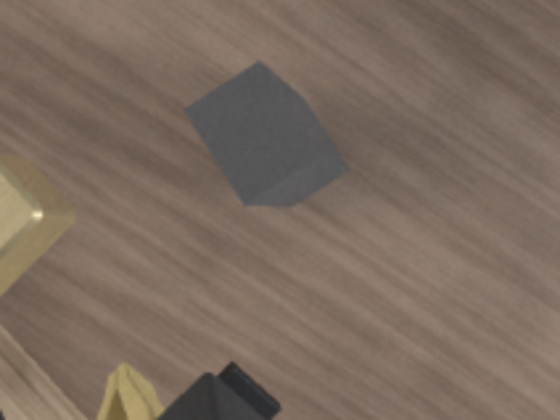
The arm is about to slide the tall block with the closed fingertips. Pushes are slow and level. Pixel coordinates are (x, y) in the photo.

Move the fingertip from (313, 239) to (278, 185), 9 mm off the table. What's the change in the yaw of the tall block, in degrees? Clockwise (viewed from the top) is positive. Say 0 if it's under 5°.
26

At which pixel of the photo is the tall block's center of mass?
(278, 143)

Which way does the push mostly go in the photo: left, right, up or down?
up
